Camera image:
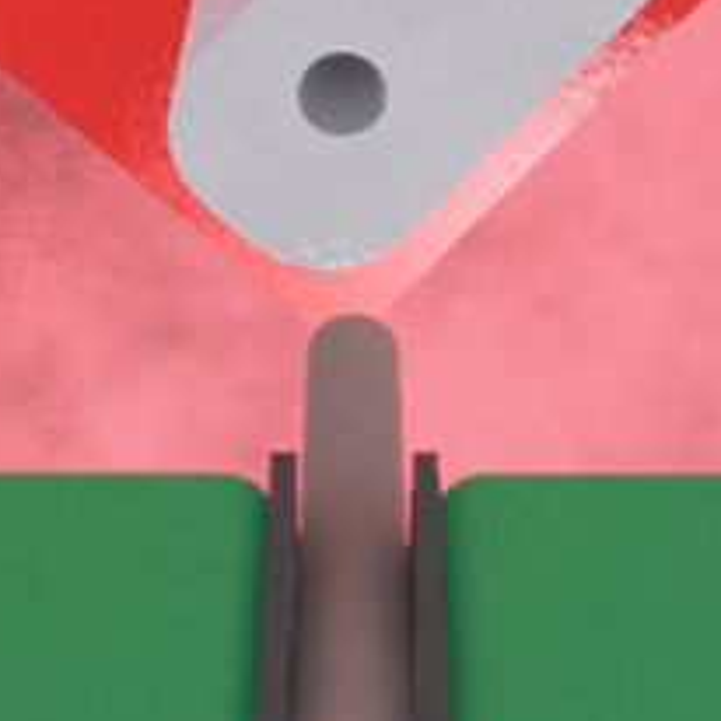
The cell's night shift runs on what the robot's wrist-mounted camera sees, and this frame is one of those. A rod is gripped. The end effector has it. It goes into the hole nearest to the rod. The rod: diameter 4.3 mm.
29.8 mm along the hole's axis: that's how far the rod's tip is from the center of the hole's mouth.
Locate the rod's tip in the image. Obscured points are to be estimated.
(353, 355)
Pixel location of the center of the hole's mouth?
(342, 94)
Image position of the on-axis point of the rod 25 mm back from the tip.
(352, 698)
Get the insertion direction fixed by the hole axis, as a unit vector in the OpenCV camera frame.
[-0.03, -0.29, 0.96]
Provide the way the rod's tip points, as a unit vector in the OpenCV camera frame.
[-0.03, -0.29, 0.96]
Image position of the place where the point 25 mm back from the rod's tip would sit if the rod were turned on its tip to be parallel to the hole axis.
(352, 698)
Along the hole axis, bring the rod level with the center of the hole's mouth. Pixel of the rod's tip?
(353, 111)
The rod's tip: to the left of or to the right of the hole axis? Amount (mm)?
right, 0.7 mm
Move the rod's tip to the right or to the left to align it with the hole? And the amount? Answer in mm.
left, 0.7 mm
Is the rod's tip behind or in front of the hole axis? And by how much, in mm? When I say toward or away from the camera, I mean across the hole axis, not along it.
behind, 1.0 mm
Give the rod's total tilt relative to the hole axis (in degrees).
0°
